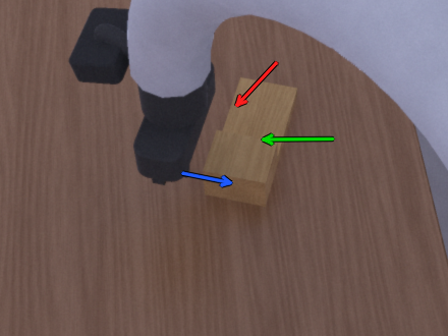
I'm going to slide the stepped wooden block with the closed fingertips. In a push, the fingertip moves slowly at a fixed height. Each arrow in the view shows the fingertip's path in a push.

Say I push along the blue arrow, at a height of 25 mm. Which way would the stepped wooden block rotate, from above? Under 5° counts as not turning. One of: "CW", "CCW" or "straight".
CCW
